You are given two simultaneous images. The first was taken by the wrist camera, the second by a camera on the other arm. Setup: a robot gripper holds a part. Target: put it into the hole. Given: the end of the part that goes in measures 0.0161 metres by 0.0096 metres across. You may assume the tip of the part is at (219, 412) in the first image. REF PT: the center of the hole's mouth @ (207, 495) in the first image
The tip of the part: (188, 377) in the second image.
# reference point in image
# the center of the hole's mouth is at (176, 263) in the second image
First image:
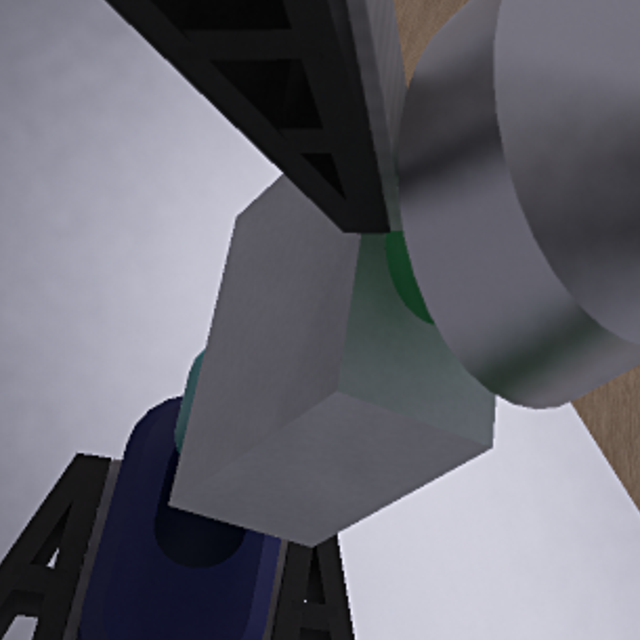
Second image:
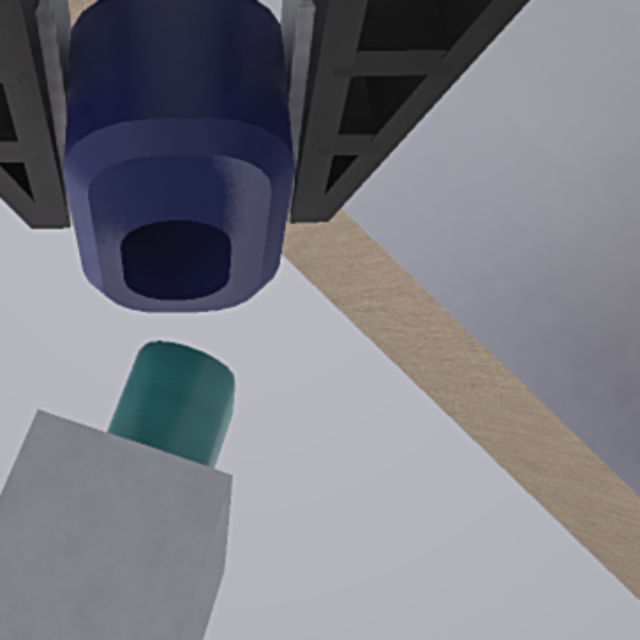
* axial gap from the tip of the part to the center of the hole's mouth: 9.0 mm
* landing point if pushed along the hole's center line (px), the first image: (210, 445)
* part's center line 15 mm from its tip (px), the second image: (132, 531)
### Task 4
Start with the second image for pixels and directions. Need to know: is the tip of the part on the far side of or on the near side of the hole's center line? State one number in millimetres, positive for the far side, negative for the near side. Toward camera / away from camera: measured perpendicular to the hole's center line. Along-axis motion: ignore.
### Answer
6.1
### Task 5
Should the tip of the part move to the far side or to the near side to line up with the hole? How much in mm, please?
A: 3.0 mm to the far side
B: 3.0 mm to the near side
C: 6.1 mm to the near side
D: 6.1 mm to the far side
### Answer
C
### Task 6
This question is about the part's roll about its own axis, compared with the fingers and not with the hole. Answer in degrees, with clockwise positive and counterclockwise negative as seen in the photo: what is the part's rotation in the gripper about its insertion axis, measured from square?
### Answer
+2°
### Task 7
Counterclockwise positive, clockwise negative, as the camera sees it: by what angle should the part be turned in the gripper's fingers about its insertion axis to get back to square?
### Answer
2°
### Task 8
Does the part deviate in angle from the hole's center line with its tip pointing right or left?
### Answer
right
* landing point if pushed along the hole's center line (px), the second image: (186, 290)
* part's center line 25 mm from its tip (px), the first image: (334, 327)
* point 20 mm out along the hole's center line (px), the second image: (180, 475)
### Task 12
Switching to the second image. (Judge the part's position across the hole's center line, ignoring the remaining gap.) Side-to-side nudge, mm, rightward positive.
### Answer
-0.9 mm
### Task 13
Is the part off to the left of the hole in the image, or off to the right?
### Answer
It's off to the right.
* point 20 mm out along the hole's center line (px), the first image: (229, 422)
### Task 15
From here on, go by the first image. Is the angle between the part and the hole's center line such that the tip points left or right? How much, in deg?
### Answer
20° left
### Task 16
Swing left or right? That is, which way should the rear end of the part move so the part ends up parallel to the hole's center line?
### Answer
left
